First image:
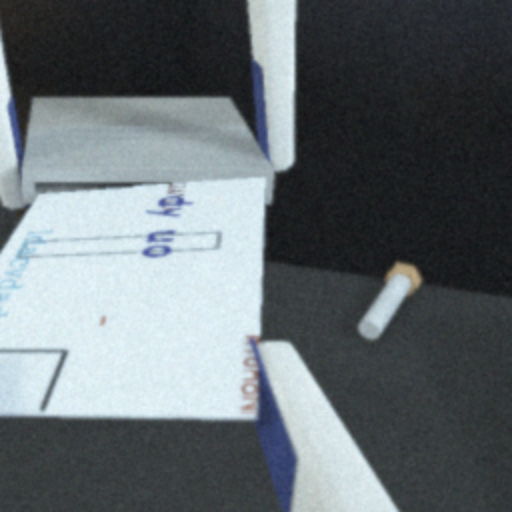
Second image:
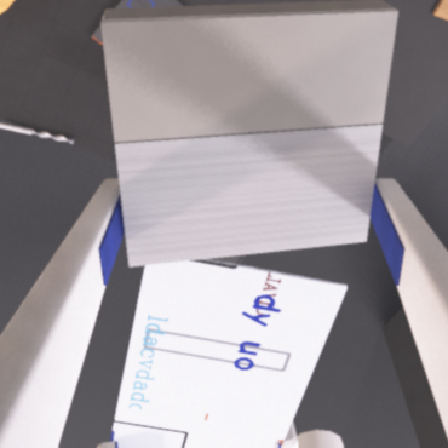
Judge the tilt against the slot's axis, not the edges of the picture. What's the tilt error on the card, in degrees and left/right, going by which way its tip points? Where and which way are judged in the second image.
13° right
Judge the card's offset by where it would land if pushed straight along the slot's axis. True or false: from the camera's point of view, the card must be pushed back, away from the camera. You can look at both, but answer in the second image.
True
